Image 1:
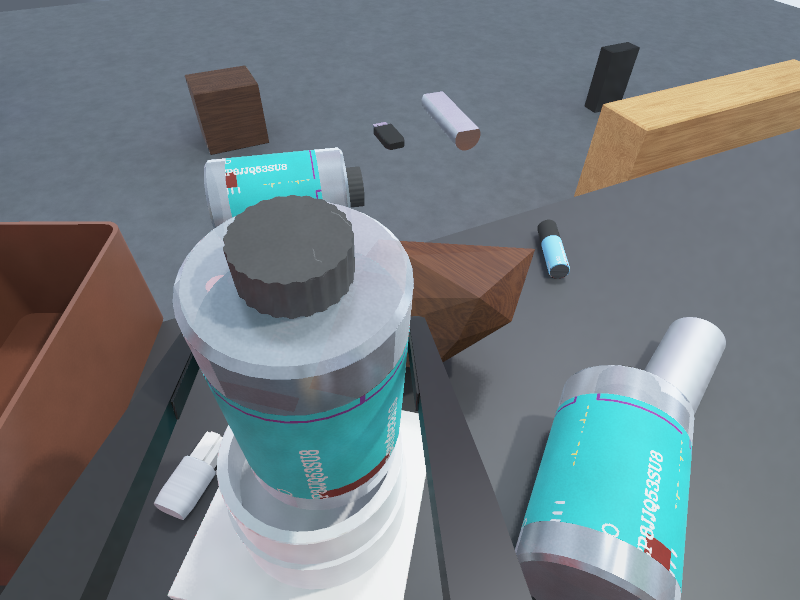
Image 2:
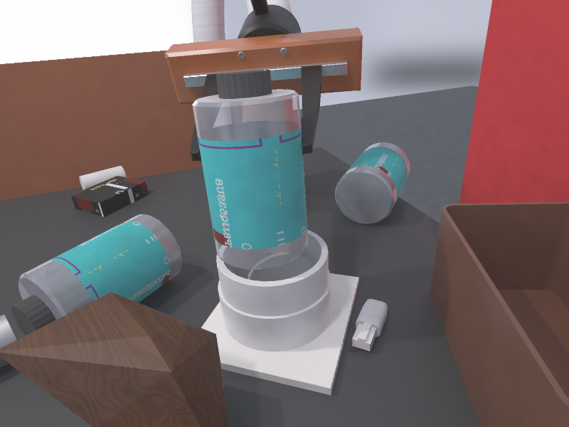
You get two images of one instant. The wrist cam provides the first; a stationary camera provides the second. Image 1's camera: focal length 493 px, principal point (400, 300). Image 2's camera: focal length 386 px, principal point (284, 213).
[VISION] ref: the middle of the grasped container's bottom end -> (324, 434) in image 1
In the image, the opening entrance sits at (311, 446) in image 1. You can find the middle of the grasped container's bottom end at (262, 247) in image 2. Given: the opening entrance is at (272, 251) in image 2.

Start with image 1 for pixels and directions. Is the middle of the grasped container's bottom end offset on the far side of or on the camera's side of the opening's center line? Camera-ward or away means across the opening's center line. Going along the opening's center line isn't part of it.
far side
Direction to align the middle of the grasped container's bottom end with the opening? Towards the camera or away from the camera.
towards
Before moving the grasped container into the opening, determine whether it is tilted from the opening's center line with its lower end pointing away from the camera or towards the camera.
away
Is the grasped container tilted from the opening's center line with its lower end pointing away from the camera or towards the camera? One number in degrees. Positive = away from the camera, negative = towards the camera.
5
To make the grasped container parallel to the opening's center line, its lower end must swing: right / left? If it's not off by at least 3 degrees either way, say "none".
none
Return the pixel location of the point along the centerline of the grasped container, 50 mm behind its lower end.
(312, 367)
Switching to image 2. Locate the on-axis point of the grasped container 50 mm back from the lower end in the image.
(254, 173)
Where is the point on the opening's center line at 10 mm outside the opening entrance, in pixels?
(271, 238)
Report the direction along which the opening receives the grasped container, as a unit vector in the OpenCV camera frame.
[0.06, 0.89, 0.45]
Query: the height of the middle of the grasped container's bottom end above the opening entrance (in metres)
0.0047 m
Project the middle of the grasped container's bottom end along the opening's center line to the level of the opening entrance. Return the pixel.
(263, 253)
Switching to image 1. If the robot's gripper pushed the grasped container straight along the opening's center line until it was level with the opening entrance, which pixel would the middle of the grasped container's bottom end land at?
(325, 440)
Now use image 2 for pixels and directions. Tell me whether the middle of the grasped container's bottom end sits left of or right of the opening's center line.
left
